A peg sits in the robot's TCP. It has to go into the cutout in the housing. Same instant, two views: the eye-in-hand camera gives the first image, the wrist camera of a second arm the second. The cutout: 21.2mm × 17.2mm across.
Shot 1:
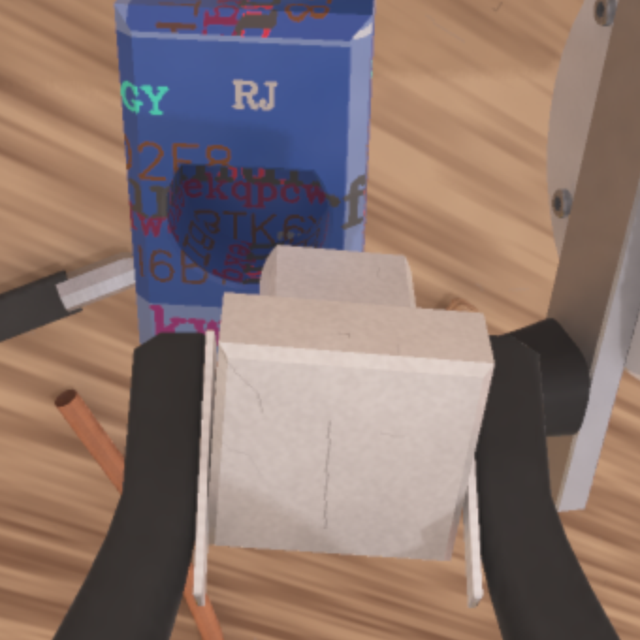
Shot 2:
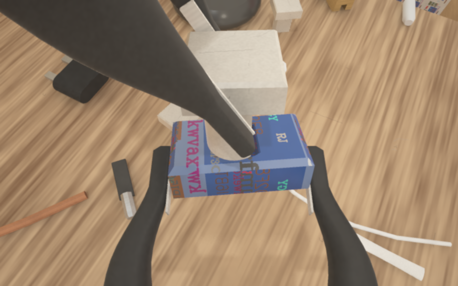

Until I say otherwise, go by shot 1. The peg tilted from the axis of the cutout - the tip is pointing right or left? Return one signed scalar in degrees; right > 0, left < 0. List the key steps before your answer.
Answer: Tip at [336, 287]
30 mm back along its center line: [341, 446]
If it were straight, that would be at [316, 442]
The difference has a component of 25.3 px right
At about 9.89 px/mm, that's 25.3 / 9.89 = 2.6 mm
Its rear end leans asin(2.6 / 30) = 5° that way, so its tip points left
Answer: -5

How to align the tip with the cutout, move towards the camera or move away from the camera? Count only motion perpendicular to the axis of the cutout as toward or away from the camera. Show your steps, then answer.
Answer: Shot 1: tip at [336, 287], cutout at [246, 216]
Shot 2: tip at [234, 139], cutout at [239, 138]
Let g be the gap along the axis, d the offset away from shot 1's camera, and s the offset to the right in shot 1
s ≈ 12.7 mm
In shot 1 it looks 5.4 mm out along the axis: 0.49 g + 0.87 d - 0.07 s = 5.4
In shot 2 it looks -0.2 mm out along the axis: 0.74 g + 0.05 d - 0.68 s = -0.2
Solving: g = 11.3 mm, d = 0.8 mm
Answer: Towards

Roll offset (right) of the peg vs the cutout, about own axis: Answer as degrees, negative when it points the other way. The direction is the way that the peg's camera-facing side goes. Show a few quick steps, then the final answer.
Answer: Across its tip, its midline runs from [260, 281] to [411, 293]
Matched to the cutout, that would run from [260, 286] to [412, 288]
So it's rolled about 5° right
Answer: 5
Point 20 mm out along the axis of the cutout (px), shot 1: [224, 298]
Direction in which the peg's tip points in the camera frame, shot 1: [-0.01, -0.56, 0.83]
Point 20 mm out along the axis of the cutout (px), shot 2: [239, 96]
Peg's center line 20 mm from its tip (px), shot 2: [233, 93]
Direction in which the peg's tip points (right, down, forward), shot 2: [0.03, 0.66, 0.75]
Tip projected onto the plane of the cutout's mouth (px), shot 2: [234, 161]
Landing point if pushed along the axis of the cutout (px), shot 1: [342, 242]

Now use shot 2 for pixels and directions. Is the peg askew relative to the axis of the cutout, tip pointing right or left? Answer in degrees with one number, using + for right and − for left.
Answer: 0

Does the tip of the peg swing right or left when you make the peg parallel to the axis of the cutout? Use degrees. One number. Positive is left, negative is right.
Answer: 0

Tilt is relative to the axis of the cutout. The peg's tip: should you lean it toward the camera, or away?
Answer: toward
